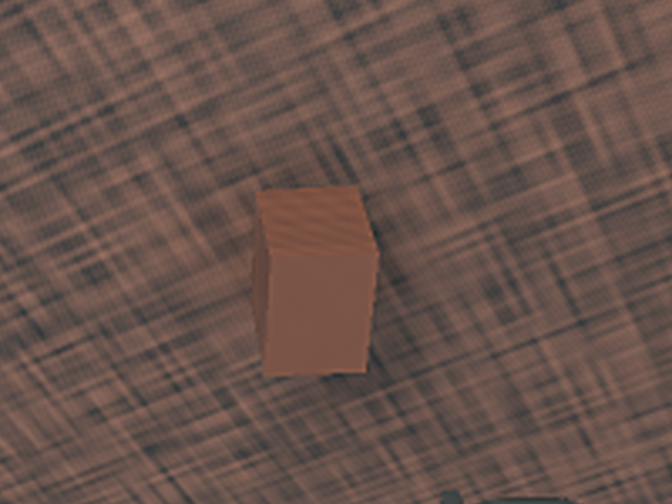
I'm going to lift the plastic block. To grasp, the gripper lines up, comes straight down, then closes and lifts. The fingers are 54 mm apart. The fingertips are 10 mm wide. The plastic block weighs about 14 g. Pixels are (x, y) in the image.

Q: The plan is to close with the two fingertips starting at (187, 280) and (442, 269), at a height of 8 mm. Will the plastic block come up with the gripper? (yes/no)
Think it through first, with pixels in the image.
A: Way in: clear.
The fingers overlap it by 14 mm from their tips.
Width at the pads: 20 mm
Once gripped, the pads press on it head-on.
Weight: about 14 g
Center of mass: (310, 281), 1 mm horizontally from the middle of where it's gripped
The pads can hold that.
Answer: yes
